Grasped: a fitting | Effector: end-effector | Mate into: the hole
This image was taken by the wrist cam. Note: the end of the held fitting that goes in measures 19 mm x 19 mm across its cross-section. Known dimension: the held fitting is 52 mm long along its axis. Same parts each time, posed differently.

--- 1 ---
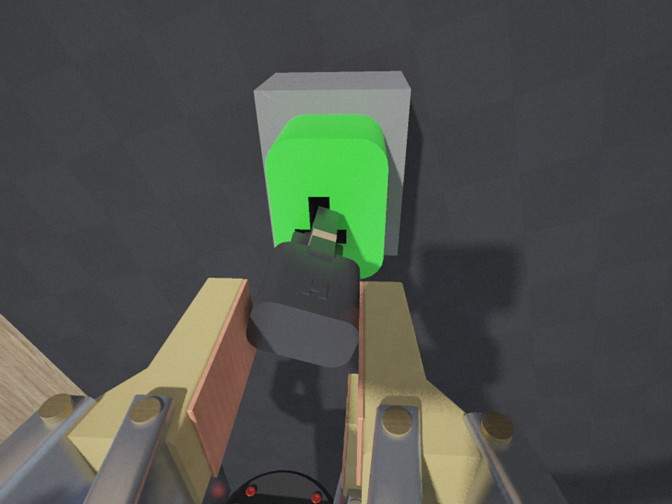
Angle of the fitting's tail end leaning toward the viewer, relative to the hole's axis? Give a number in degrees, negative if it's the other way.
0

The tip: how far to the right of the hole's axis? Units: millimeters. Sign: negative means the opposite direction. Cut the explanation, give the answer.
1.2
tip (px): x=321, y=230
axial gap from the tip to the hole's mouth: 3.8 mm

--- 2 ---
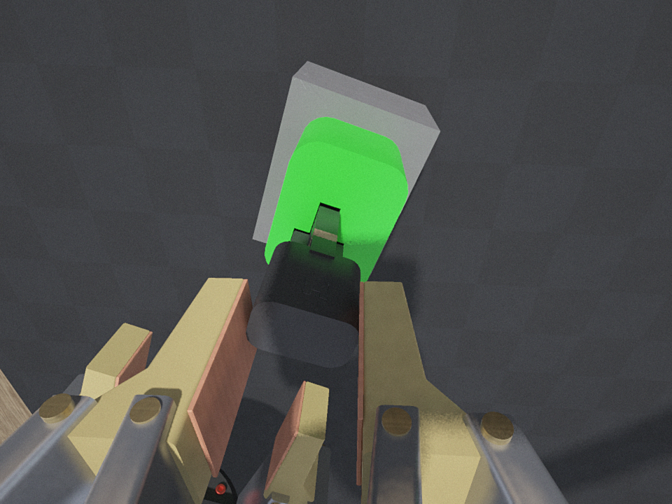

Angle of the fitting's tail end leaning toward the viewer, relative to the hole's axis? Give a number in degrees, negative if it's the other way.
0

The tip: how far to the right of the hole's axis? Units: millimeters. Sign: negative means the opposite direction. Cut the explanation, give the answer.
0.0
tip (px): x=322, y=230
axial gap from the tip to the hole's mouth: 1.6 mm

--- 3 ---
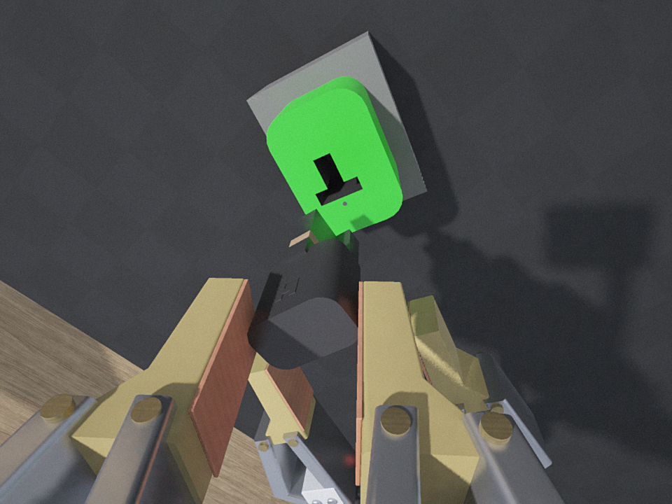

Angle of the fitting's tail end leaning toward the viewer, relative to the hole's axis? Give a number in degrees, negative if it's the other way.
0
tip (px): x=322, y=232
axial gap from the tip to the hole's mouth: 27.8 mm

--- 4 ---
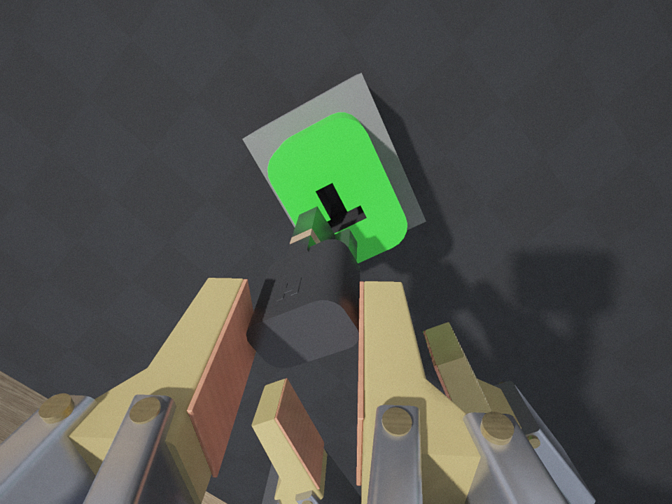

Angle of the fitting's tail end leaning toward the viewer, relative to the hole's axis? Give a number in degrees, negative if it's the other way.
-10

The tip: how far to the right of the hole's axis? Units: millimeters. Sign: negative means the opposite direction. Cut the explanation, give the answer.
-4.8
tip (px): x=321, y=230
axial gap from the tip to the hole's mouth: 18.2 mm
